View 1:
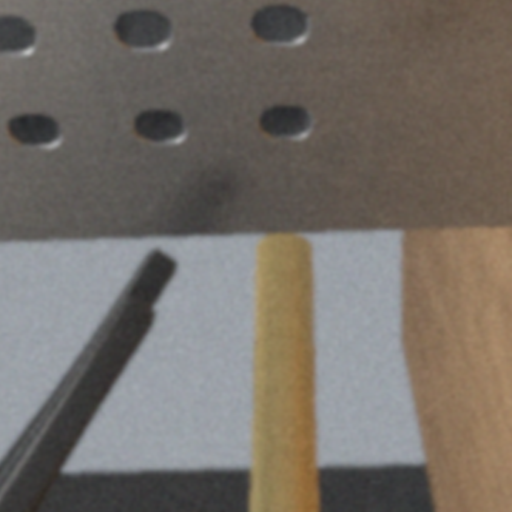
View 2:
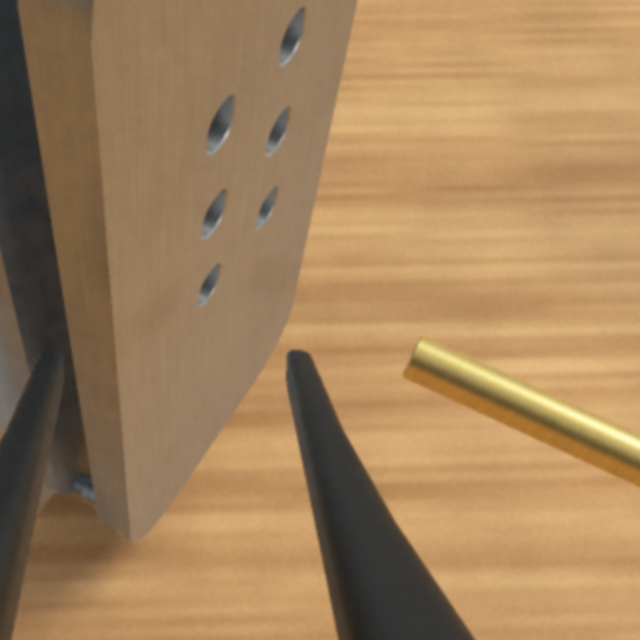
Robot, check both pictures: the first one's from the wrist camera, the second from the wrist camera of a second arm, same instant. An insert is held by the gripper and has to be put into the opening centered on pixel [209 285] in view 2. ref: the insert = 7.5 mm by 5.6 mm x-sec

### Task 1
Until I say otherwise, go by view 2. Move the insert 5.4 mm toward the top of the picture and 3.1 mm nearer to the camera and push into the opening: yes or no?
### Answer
No. That move goes the wrong way. Tilt the insert's rear end 4° toward the bottom of the picture and 3° nearer to the camera, pivoting on its tip. Twist it 3° anticlockwise, as seen from its rear end. Shift the insert 5.4 mm toward the bottom of the picture and 3.1 mm nearer to the camera. Then push it straight in.
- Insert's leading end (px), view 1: x=284, y=248
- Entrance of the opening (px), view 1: x=285, y=122
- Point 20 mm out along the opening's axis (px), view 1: x=285, y=225
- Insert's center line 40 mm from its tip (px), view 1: x=284, y=497
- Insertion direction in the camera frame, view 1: [0.00, -0.87, 0.48]
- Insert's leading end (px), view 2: x=410, y=355
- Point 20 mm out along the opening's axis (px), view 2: x=328, y=353
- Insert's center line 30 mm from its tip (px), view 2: x=616, y=450
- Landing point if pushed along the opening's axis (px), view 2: x=231, y=256
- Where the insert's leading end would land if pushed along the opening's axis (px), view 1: x=284, y=88

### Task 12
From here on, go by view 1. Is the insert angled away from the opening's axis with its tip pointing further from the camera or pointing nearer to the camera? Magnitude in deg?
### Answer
Further, 5°

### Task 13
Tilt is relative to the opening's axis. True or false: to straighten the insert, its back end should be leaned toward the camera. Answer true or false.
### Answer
false
